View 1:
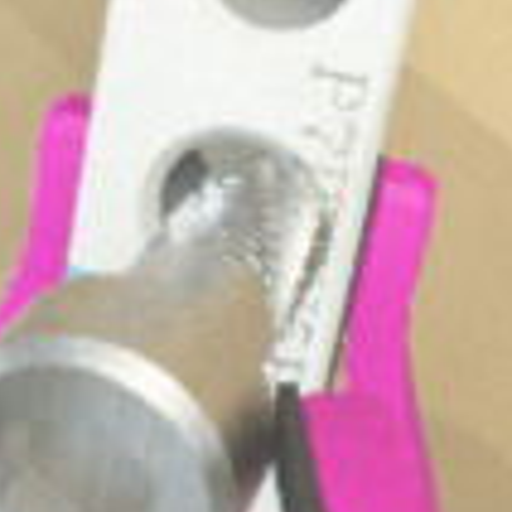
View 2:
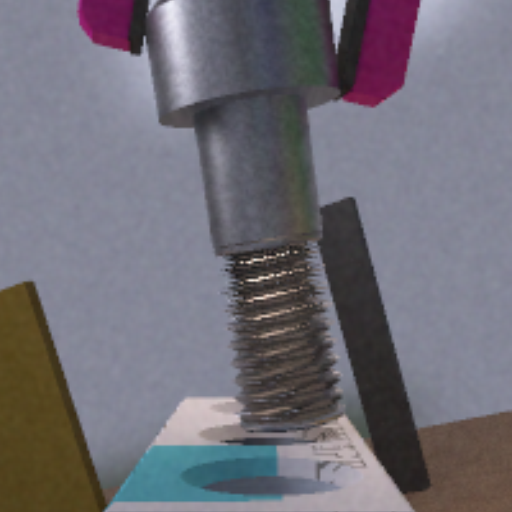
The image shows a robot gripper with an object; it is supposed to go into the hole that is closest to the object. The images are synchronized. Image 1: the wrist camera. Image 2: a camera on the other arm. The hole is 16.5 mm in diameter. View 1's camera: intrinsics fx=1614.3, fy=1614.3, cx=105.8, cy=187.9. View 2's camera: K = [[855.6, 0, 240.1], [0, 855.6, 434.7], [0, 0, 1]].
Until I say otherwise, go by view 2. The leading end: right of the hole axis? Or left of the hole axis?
right

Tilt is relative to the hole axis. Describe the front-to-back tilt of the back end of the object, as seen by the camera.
Leaning toward the camera

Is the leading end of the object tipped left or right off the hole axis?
right

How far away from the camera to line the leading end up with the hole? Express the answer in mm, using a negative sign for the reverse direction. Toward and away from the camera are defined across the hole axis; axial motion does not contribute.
-0.6
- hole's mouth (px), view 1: [230, 215]
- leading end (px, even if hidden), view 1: [261, 223]
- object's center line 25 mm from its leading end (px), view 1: [195, 318]
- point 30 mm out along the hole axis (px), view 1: [190, 329]
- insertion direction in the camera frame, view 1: [0.19, -0.33, 0.92]
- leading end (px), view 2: [292, 421]
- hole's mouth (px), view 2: [268, 433]
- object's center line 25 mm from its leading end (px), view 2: [268, 247]
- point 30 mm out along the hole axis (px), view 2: [268, 221]
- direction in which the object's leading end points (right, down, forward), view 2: [0.15, 0.97, 0.20]
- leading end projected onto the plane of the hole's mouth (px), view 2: [292, 432]
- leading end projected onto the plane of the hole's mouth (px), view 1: [263, 218]

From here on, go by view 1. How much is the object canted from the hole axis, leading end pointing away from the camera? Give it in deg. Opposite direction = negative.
-3

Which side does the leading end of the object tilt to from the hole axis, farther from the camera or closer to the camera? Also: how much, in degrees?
3° closer
